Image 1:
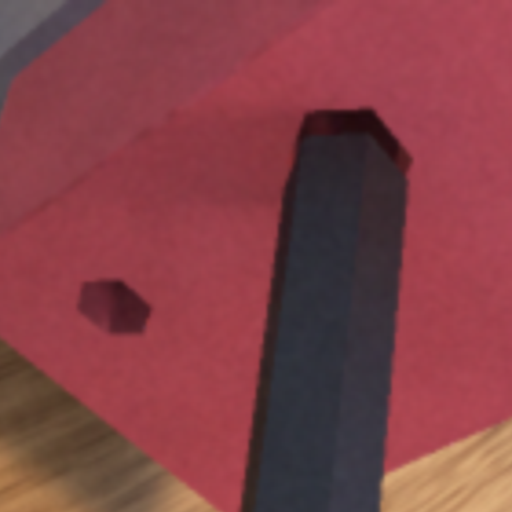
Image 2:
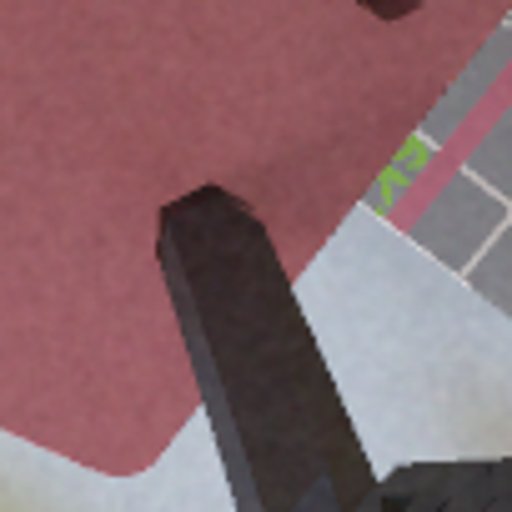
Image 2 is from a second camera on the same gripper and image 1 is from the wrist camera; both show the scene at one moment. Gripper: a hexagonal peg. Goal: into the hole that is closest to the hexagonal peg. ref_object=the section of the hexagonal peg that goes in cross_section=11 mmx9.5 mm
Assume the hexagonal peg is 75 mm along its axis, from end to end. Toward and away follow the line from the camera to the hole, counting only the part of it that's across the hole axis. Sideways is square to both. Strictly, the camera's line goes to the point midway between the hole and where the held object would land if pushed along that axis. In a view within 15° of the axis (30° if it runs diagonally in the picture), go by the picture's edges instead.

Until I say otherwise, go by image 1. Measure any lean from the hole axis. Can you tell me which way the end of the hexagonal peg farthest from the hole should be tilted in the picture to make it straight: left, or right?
Left
